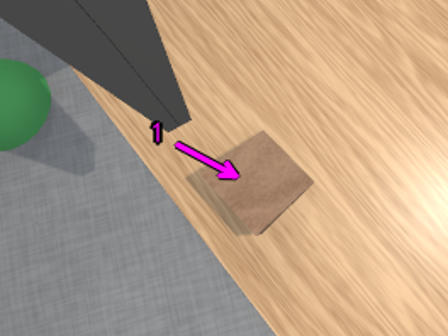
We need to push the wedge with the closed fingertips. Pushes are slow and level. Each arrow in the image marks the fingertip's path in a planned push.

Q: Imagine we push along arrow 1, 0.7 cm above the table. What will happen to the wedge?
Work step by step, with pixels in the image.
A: The push goes from [177, 144] to [235, 175].
In the image, it goes mostly right.
The center of mass is at [253, 186].
The push's line passes through the center of mass.
Pushing right, through the center of mass, slides it with almost no turn.
Answer: It slides along with almost no turn.
